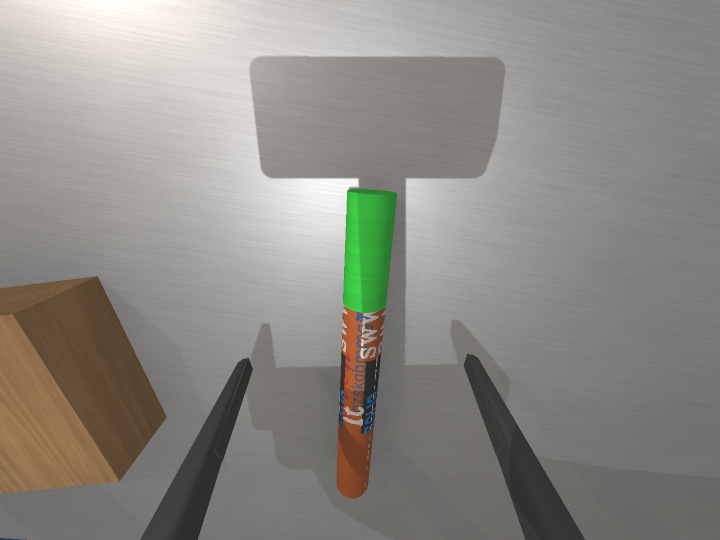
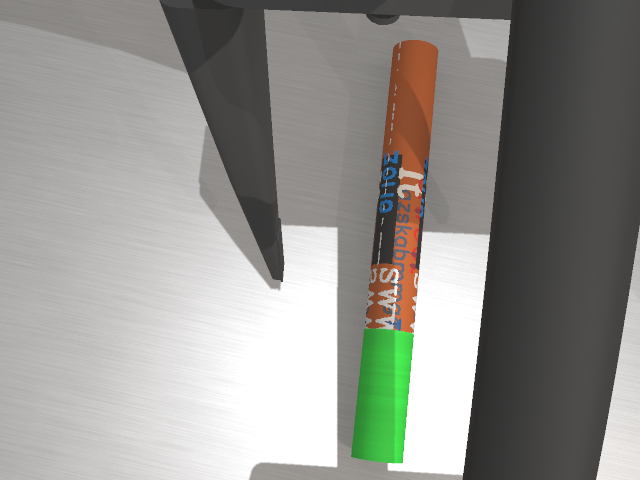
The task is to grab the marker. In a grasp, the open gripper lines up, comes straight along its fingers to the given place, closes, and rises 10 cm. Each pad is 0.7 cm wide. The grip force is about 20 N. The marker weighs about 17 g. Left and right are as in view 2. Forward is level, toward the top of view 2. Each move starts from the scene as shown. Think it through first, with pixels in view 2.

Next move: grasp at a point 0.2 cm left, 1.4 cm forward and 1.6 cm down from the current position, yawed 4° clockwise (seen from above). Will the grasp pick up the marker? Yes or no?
Open fingertips: (281, 231) and (501, 257)
Their height above the table: 0.7 cm
Way in: clear.
The fingers overlap it by 1.0 cm from their tips.
Width at the pads: 1.5 cm
Once gripped, the pads press on it head-on.
Weight: about 17 g
Center of mass: (397, 243)
The pads can hold that.
Answer: Yes

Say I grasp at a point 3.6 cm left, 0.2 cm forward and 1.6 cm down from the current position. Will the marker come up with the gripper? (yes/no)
Open fingertips: (178, 274) and (401, 284)
Their height above the table: 0.7 cm
Way in: a finger hits the marker at (405, 264).
Answer: no

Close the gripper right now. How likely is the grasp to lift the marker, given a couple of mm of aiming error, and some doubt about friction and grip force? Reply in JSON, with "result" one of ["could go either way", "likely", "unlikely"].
Open fingertips: (283, 272) and (523, 284)
Their height above the table: 2.3 cm
Way in: clear.
Between the pads: nothing. They close 0.6 cm short of it.
Answer: {"result": "unlikely"}

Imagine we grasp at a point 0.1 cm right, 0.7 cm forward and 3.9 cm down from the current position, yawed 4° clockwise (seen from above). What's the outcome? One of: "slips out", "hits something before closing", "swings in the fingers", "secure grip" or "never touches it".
Open fingertips: (293, 264) and (495, 286)
Their height above the table: -1.6 cm
Way in: a finger hits the table at (507, 258).
Answer: hits something before closing
